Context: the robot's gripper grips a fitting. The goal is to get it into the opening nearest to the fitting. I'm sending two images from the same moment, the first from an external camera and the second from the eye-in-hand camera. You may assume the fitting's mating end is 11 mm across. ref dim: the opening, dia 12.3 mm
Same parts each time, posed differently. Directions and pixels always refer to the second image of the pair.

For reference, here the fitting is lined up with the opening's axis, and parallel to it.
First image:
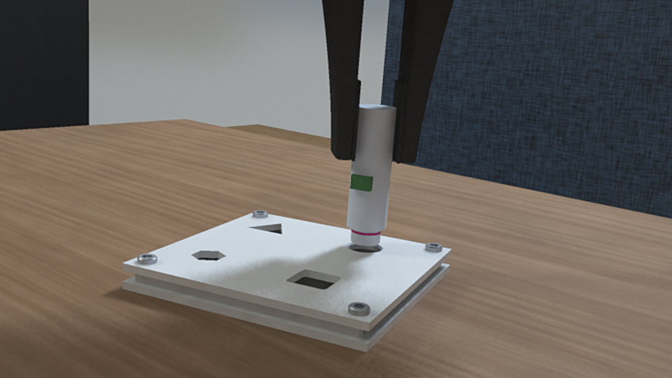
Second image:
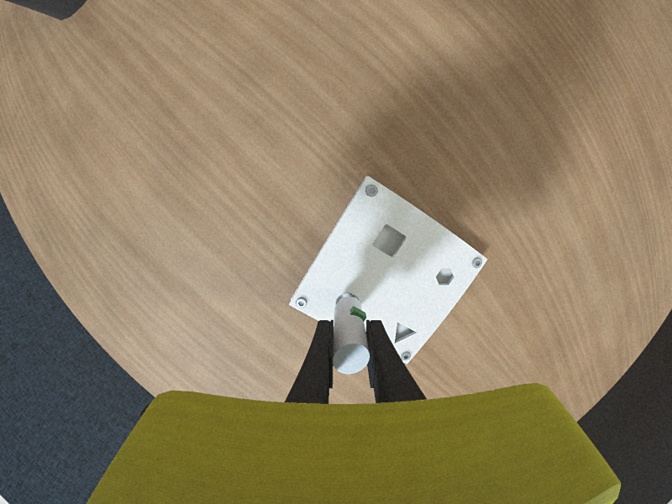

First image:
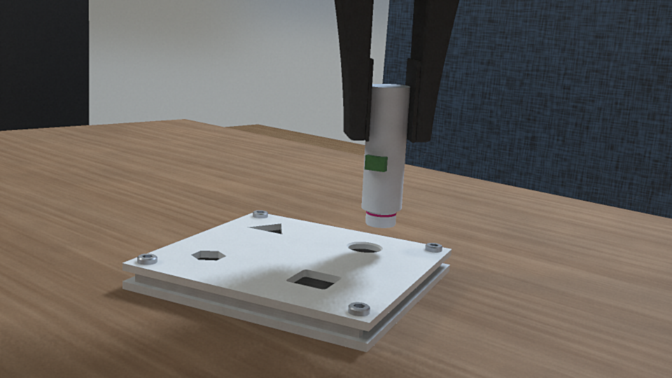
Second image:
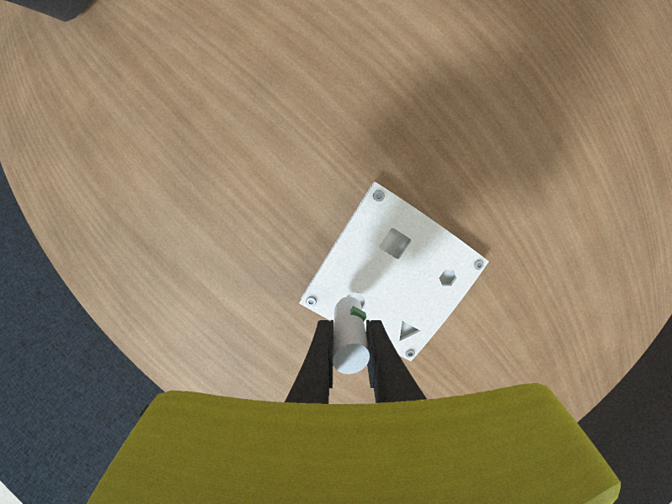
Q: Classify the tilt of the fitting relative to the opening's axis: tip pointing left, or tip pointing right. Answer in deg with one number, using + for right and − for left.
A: -1
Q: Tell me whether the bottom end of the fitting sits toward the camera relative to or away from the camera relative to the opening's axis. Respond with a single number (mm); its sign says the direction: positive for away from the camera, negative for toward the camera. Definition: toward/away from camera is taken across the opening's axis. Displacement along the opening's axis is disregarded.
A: -4
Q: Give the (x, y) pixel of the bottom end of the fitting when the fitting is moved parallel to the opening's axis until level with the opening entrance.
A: (347, 297)
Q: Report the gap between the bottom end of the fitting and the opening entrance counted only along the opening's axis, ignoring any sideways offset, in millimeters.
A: 10 mm

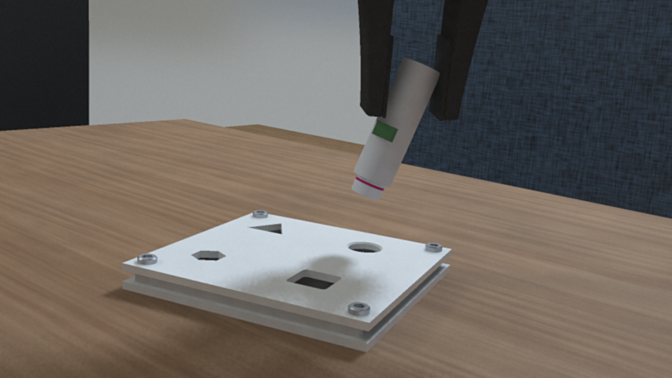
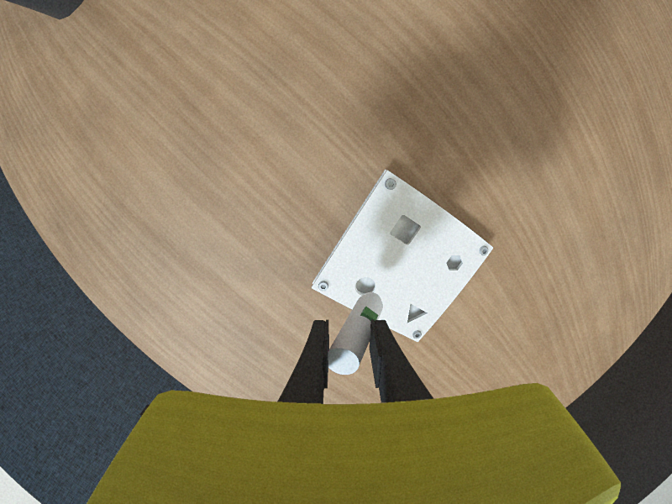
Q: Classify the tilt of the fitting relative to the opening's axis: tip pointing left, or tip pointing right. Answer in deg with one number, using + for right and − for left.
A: 20
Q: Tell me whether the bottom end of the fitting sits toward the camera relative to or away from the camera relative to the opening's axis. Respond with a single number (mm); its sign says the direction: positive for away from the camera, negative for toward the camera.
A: -2
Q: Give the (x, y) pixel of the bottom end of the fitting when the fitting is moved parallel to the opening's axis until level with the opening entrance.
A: (368, 283)
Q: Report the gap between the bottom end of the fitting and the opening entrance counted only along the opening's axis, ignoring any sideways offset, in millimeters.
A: 20 mm

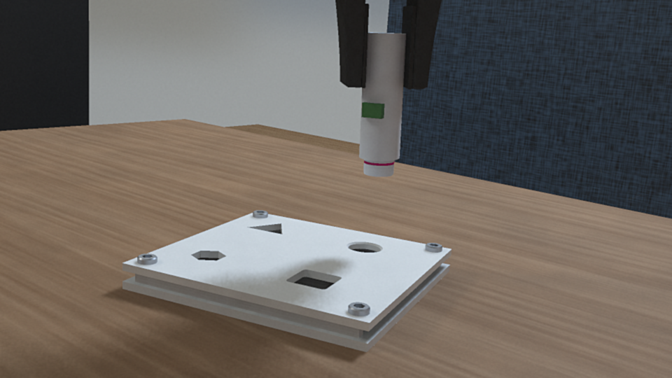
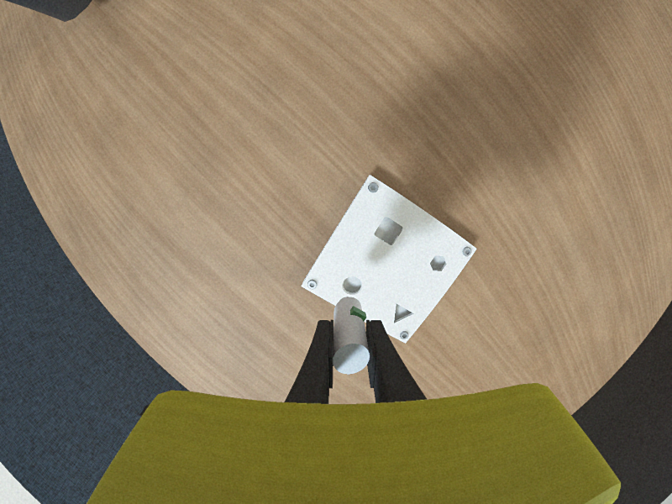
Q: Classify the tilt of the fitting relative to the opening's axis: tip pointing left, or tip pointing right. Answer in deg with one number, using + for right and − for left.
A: -2
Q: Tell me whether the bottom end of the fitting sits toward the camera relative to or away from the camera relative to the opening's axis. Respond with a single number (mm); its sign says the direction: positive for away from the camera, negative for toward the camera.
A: 0
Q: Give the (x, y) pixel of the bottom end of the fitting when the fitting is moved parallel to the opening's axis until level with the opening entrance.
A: (347, 285)
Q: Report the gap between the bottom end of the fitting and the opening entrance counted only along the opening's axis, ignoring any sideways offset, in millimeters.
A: 28 mm

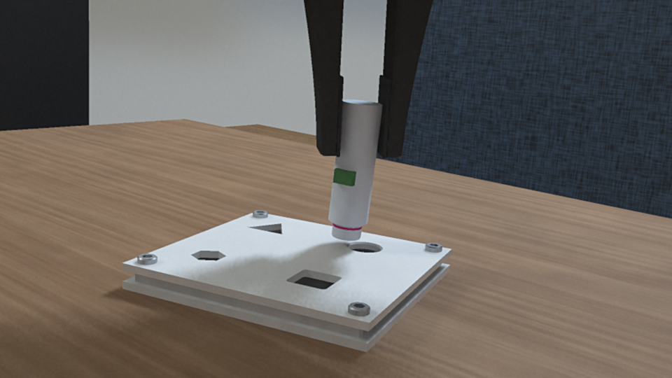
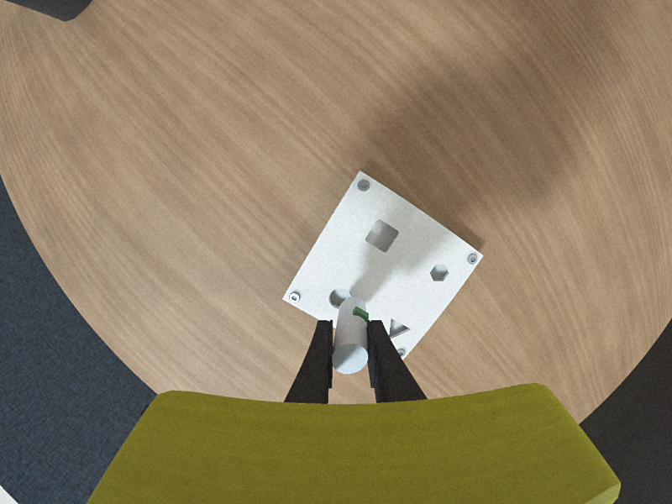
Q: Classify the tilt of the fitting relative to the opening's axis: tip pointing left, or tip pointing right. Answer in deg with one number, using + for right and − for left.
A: 3
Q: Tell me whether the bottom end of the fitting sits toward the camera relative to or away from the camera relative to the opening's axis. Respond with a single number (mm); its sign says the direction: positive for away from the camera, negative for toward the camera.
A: 3
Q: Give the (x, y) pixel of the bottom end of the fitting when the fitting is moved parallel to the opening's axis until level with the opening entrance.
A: (352, 302)
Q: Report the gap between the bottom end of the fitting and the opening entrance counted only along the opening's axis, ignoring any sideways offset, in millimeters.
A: 3 mm
